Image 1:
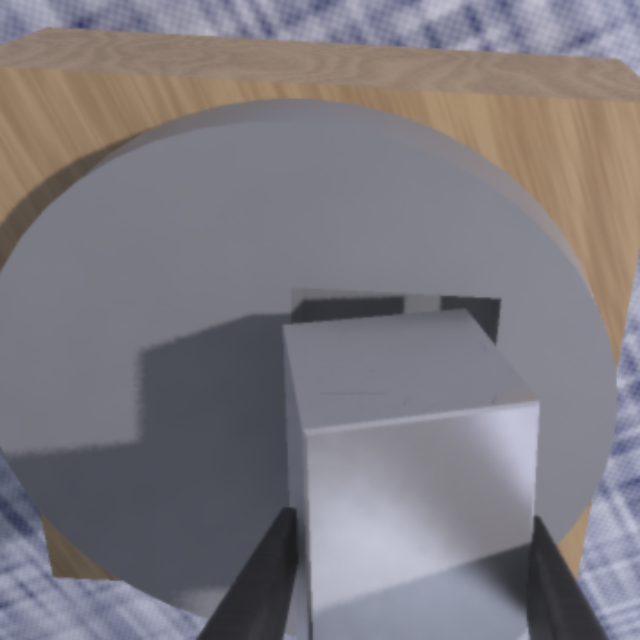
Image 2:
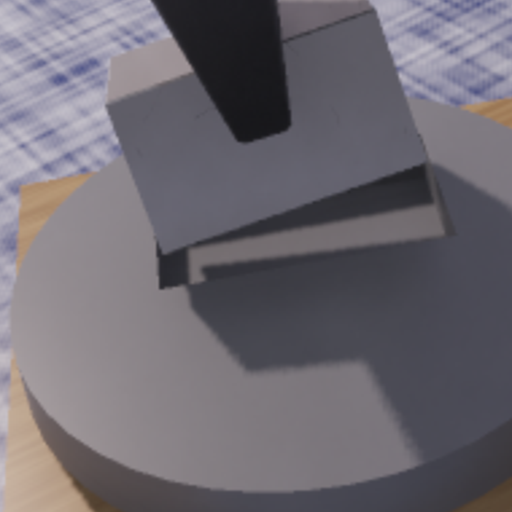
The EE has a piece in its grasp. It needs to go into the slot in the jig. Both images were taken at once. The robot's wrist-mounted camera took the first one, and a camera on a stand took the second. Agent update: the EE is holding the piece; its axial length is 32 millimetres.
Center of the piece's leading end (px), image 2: (289, 181)
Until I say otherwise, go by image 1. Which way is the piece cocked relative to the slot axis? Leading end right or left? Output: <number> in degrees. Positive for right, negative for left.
-14
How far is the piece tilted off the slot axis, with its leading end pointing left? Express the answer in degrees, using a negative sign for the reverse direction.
+14
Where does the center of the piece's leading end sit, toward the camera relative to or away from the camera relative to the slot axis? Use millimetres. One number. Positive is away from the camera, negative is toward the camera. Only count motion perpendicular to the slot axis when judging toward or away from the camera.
-0.7
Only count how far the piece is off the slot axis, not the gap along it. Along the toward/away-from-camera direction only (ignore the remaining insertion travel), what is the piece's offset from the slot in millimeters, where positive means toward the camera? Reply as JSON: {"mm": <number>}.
{"mm": 0.7}
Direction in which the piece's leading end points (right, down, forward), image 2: [0.33, 0.92, 0.23]
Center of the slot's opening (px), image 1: (390, 430)
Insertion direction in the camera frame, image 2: [0.14, 0.87, 0.47]
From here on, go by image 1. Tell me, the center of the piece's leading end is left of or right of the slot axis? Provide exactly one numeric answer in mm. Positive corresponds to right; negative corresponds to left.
-1.8
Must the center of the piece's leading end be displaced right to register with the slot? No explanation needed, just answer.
Yes
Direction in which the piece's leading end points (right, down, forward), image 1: [-0.25, -0.24, 0.94]
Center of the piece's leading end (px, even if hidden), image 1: (377, 458)
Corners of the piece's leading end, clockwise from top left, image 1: (285, 326), (461, 310), (455, 572), (295, 600)
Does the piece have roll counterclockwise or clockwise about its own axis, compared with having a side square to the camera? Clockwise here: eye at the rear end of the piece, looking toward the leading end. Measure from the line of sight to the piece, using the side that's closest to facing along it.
Clockwise
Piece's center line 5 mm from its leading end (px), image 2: (280, 158)
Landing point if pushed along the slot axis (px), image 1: (380, 426)
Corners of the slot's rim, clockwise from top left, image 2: (151, 181), (420, 133), (457, 235), (159, 289)
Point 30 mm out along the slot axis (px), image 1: (378, 571)
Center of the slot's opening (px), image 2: (296, 207)
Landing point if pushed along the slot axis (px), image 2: (294, 213)
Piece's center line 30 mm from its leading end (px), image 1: (420, 585)
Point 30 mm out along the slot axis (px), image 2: (276, 83)
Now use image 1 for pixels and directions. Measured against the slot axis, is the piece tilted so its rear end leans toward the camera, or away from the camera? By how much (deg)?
Toward, 11°
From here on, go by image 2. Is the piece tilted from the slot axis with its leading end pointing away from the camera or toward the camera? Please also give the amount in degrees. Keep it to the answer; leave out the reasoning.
Toward, 15°
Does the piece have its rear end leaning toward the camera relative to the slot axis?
No
